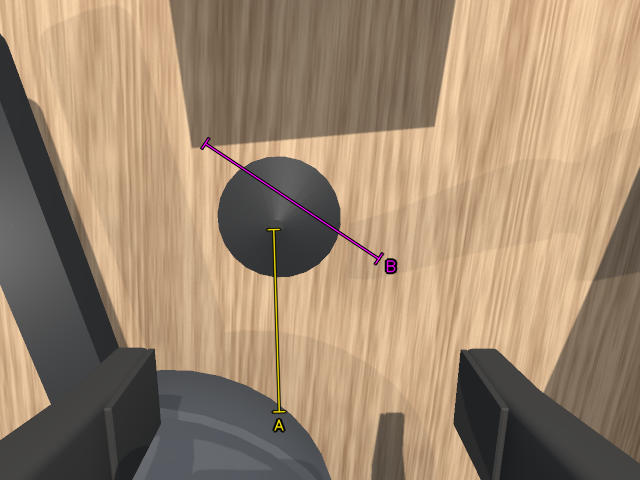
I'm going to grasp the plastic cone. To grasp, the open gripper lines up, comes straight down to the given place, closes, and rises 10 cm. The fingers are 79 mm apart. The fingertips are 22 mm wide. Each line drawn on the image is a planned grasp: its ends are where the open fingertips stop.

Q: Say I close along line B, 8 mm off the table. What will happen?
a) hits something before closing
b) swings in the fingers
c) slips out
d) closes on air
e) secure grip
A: c
